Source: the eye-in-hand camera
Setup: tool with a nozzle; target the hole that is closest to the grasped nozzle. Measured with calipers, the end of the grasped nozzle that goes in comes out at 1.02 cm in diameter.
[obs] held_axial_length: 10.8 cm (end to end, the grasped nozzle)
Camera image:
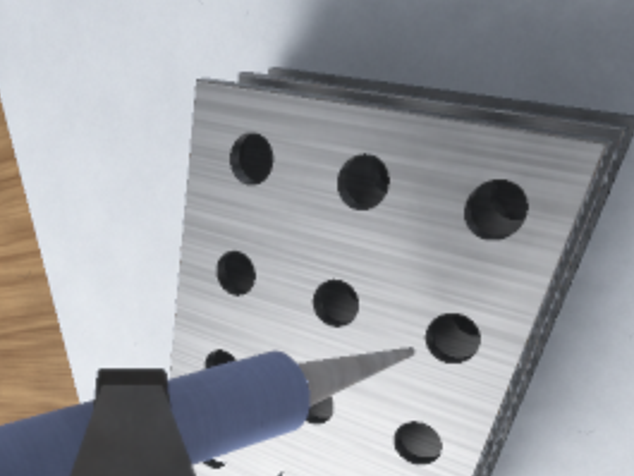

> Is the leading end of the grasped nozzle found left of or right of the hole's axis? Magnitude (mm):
left, 5 mm
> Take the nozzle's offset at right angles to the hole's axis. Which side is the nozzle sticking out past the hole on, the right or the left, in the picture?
left
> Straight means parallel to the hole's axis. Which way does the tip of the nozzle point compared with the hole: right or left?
Right
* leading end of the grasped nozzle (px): (411, 351)
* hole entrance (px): (452, 338)
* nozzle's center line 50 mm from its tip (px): (229, 407)
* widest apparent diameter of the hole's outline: 56 px
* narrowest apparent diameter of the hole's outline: 51 px
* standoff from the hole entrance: 11 mm
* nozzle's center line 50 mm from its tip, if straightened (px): (309, 445)
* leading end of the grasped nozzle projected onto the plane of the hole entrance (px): (429, 335)
